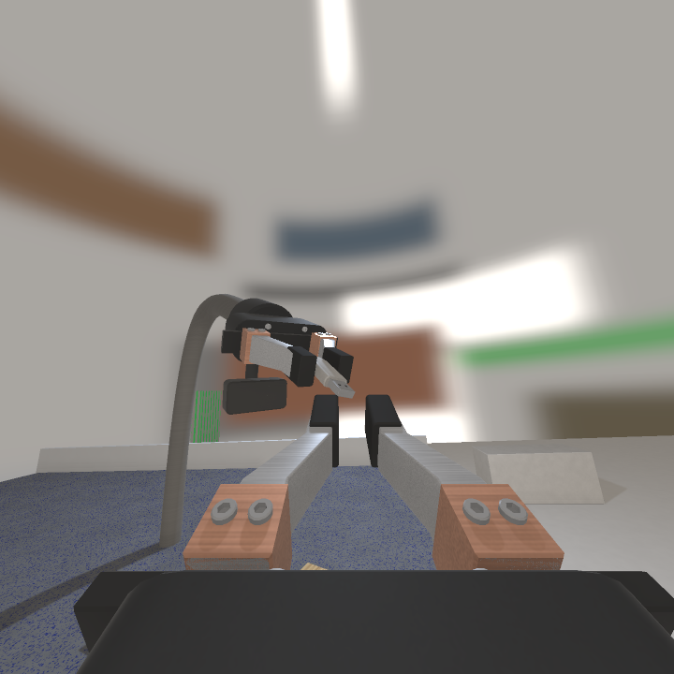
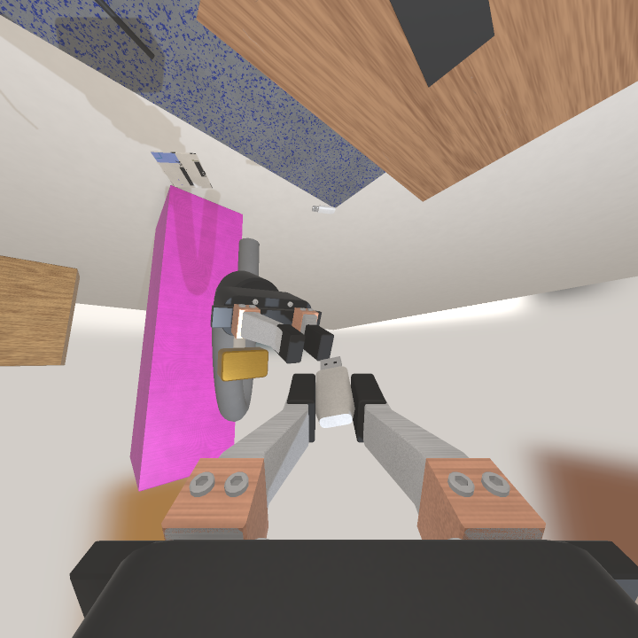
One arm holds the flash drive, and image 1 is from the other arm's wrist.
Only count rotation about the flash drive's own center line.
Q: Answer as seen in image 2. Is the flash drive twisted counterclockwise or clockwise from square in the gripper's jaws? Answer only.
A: Counterclockwise

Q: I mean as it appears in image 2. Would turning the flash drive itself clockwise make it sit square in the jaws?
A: Yes

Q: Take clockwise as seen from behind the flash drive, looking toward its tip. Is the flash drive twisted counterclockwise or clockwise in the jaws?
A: Counterclockwise
